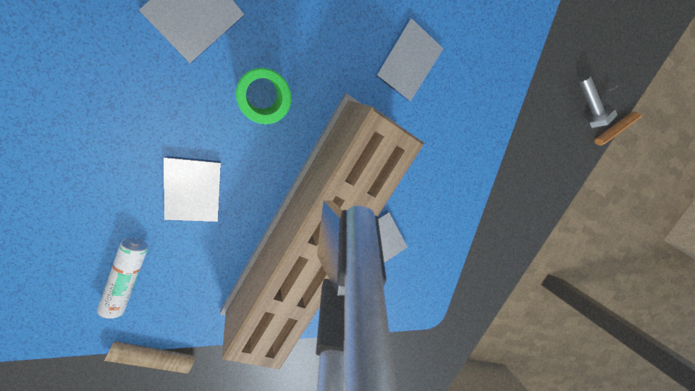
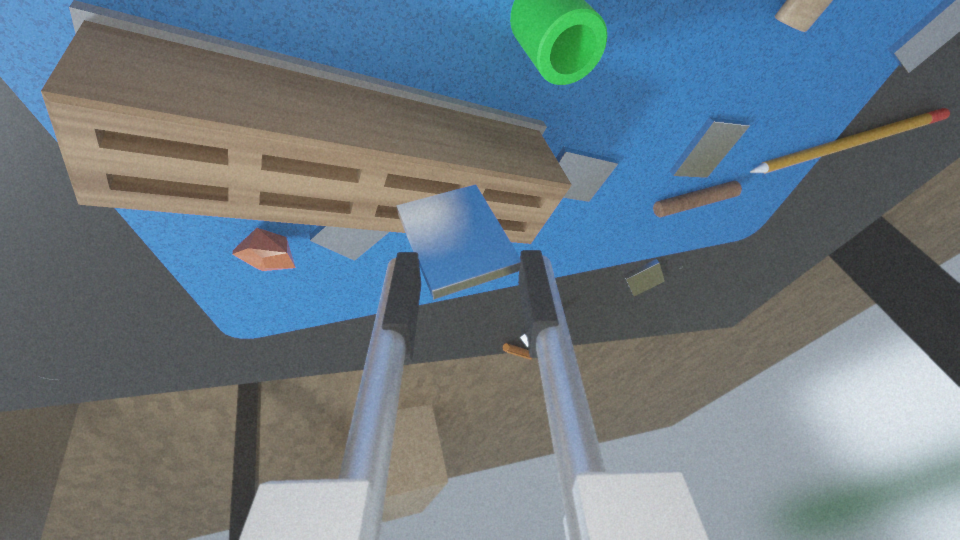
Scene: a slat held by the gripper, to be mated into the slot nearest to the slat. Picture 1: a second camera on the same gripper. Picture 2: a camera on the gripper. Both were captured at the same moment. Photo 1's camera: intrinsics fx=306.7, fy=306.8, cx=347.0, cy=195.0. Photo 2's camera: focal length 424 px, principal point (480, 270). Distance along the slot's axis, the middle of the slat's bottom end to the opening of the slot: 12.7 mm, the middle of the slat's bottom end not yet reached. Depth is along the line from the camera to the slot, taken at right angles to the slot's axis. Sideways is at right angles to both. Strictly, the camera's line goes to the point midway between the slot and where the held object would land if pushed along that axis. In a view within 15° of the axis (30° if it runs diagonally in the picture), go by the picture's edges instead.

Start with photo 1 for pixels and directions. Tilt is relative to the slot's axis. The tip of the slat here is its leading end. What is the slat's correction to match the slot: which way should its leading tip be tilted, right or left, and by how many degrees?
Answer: Right, 3 degrees
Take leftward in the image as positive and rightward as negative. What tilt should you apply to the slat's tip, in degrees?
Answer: -3°
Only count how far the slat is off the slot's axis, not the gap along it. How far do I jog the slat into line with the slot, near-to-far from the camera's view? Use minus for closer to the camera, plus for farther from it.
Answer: +4 mm
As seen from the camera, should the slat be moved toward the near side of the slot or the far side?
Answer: far
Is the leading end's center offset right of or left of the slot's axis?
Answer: left
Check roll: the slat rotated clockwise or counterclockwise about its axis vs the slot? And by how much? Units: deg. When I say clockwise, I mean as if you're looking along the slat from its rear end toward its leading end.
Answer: 23 degrees counterclockwise
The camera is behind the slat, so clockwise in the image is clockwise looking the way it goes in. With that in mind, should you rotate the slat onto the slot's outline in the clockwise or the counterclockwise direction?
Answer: Rotate it in the clockwise direction.
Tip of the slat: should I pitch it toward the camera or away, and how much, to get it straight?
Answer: Toward, 6°
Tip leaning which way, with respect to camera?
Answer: Away from the camera.
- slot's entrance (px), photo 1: (326, 221)
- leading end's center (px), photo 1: (324, 228)
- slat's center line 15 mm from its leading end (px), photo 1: (332, 239)
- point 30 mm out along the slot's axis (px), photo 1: (341, 249)
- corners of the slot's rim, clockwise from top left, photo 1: (335, 195), (345, 200), (316, 246), (307, 242)
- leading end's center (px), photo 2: (437, 199)
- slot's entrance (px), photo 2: (425, 185)
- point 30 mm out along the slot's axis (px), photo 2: (443, 243)
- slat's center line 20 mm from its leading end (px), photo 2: (457, 237)
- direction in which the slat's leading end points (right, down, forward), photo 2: [-0.38, -0.74, 0.55]
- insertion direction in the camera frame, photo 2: [-0.27, -0.77, 0.57]
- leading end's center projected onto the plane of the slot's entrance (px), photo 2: (430, 176)
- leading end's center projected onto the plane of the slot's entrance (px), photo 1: (319, 218)
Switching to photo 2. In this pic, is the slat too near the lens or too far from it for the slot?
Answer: Too near
